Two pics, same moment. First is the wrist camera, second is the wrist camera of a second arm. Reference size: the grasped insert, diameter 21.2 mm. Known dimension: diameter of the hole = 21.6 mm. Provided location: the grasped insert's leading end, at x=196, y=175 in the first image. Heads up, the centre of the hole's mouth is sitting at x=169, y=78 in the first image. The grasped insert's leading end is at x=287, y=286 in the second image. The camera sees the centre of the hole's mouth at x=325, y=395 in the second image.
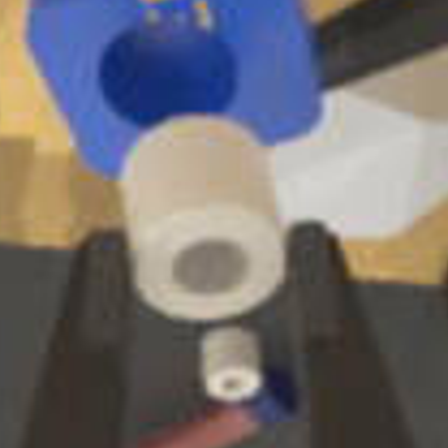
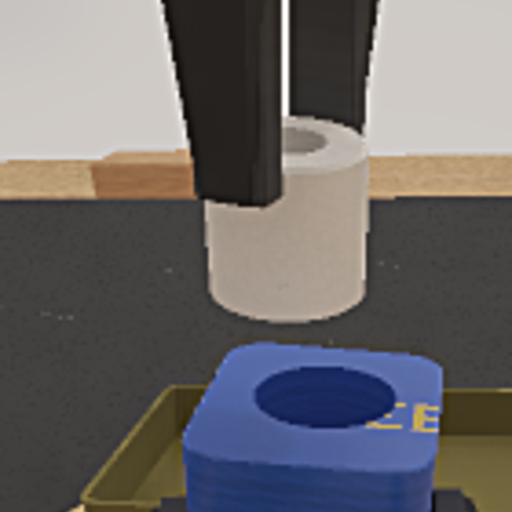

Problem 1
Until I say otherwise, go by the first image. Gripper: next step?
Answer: Swing the grasped insert's tail end 5° left, pivoting on its leading end. Shift the grasped insert 3.7 mm left and 4.3 mm to the near side. Then guide it straight in.
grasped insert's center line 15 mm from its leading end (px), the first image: x=207, y=246
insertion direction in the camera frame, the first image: [-0.07, -0.76, 0.65]
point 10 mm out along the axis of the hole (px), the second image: x=326, y=332
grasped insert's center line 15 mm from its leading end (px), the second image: x=285, y=175
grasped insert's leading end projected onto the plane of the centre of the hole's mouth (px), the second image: x=288, y=399
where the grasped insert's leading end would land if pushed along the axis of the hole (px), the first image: x=193, y=100
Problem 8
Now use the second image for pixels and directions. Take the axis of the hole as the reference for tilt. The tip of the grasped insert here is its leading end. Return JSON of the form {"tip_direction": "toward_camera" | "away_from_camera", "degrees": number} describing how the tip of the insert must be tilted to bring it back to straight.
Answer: {"tip_direction": "toward_camera", "degrees": 5}
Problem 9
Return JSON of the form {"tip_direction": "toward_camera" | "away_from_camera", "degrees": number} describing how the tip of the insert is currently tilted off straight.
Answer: {"tip_direction": "away_from_camera", "degrees": 5}
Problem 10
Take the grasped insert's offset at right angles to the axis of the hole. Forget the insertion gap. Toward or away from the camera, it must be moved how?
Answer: Away from the camera
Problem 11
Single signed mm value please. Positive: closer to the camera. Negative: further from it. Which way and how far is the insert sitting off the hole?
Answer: 1.5
